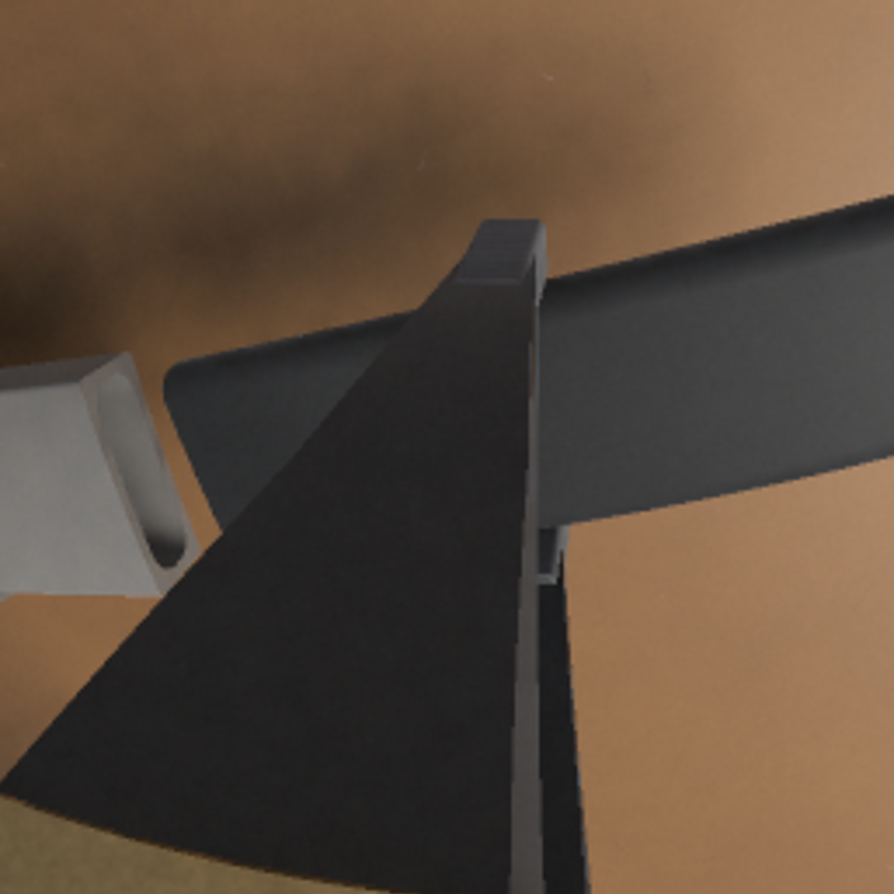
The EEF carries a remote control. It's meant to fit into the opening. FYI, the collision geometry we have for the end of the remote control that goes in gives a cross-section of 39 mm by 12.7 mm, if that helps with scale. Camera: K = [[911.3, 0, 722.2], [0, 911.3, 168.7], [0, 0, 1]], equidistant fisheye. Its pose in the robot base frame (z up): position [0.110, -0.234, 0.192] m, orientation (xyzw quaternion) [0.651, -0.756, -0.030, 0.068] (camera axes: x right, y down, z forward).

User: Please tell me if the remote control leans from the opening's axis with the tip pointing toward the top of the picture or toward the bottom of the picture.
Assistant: Down
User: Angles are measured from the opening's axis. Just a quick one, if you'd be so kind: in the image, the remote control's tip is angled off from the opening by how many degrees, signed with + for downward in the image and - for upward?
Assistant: +2°
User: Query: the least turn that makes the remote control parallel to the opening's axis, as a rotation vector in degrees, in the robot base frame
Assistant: [5, 0, -4]
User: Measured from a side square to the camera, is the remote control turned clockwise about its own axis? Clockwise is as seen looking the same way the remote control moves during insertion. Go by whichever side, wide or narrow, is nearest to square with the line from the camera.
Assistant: No
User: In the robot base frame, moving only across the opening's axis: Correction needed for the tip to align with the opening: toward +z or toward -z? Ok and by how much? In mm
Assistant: -z, 6 mm
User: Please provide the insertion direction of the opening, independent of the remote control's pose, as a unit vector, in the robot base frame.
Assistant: [-0.03, 1.00, 0.00]
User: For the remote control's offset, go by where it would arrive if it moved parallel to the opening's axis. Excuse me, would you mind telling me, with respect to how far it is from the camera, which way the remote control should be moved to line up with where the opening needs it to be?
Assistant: Farther from the camera
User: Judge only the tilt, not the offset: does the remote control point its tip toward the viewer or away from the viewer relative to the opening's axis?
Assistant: Away
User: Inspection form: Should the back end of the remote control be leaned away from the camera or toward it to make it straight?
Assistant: The back end should be leaned 6° away from the camera.
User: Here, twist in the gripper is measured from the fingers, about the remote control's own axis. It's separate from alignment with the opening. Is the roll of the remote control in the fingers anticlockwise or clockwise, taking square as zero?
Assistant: Clockwise
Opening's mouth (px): (142, 474)
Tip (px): (210, 465)
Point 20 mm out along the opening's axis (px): (224, 467)
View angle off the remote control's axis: 51°
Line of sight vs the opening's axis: 53°
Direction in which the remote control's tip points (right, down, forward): [-0.97, 0.24, 0.06]
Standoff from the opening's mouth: 21 mm
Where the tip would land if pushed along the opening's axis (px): (123, 472)
